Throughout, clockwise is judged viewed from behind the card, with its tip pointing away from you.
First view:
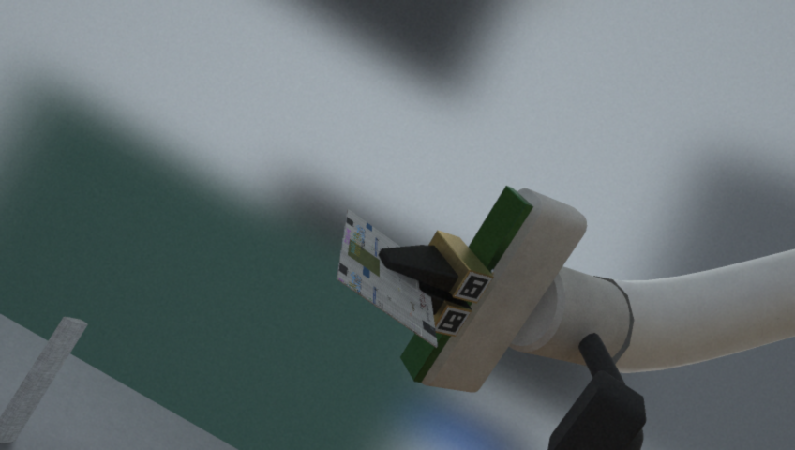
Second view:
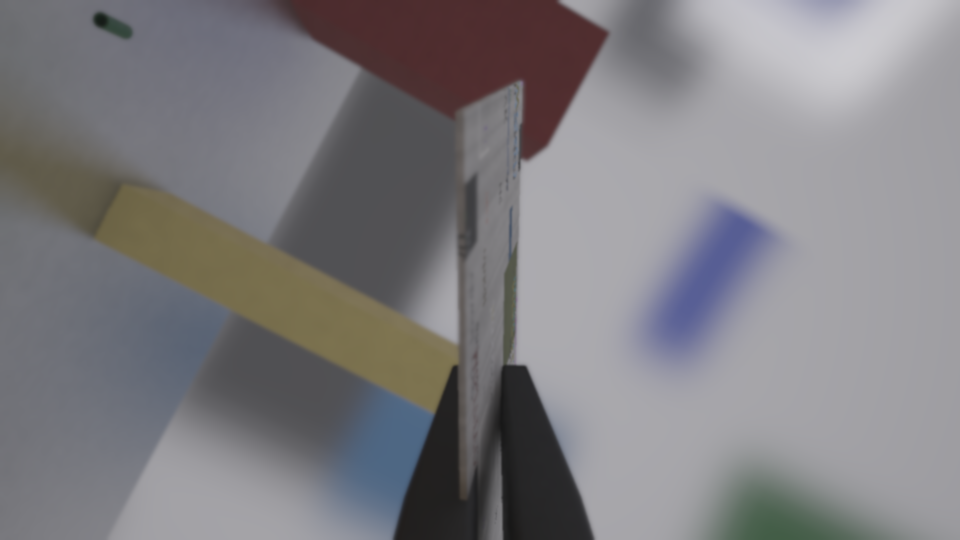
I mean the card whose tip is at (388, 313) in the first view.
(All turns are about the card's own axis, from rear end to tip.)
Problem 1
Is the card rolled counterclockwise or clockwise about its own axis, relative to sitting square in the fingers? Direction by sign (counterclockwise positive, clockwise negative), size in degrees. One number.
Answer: 10
